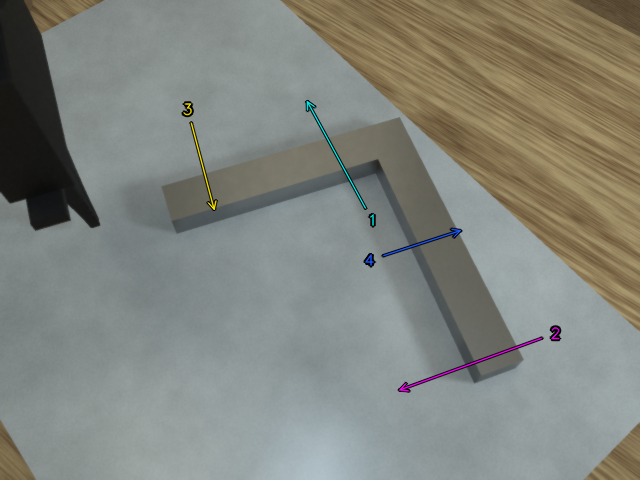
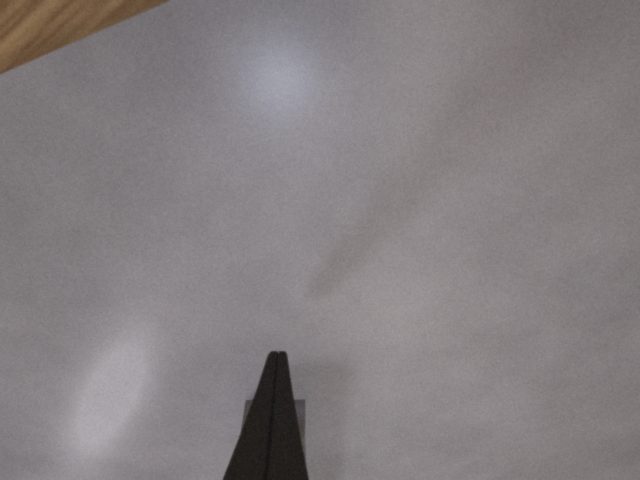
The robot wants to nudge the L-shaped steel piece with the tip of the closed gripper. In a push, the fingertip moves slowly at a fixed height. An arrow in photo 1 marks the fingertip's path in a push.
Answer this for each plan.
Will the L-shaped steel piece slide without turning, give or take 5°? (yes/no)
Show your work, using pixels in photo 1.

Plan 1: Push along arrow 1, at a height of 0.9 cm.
Center of mass: [361, 213]
Path: [365, 208] to [307, 101]
Looking along the push, its line passes 0.3 cm right of the center of mass.
That leaves almost no lever to turn it.
Answer: yes
